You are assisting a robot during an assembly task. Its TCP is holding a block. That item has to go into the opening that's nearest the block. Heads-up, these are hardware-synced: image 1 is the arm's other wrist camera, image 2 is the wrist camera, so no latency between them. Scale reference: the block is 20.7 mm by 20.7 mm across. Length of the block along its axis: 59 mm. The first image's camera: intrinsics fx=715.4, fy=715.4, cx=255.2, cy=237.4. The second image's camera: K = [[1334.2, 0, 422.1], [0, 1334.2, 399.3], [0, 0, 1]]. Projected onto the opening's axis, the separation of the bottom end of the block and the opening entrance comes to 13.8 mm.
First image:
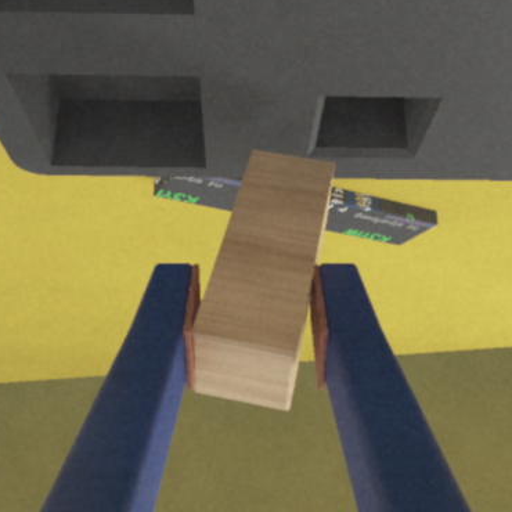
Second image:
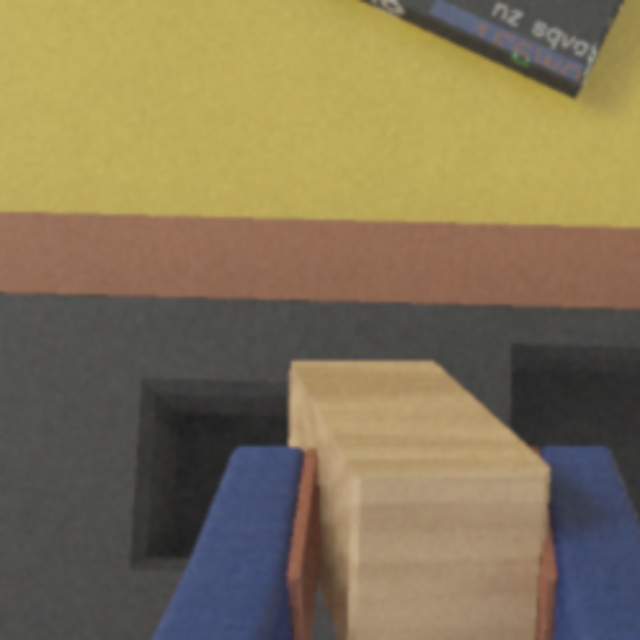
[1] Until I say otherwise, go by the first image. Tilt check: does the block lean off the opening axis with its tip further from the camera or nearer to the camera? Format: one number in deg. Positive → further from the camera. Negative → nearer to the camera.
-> 24
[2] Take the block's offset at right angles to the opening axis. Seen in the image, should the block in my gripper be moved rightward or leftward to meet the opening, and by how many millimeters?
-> Rightward, 21.0 mm
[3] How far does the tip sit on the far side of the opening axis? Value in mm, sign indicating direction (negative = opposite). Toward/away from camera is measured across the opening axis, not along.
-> 2.6
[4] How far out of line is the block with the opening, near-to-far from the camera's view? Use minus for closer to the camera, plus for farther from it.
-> +2.6 mm
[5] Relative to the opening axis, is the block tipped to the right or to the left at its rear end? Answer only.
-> left
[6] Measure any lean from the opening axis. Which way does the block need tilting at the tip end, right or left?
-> Left
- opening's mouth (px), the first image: (370, 129)
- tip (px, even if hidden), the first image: (290, 185)
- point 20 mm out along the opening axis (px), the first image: (374, 199)
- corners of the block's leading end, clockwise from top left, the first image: (255, 150), (332, 162), (323, 218), (253, 207)
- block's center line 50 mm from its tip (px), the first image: (251, 338)
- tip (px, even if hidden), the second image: (360, 430)
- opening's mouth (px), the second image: (231, 475)
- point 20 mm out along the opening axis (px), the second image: (211, 459)
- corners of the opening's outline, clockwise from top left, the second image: (153, 391), (318, 395), (312, 561), (143, 557)
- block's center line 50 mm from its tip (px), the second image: (431, 538)
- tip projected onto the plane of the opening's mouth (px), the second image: (364, 443)
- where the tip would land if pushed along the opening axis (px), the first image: (289, 139)
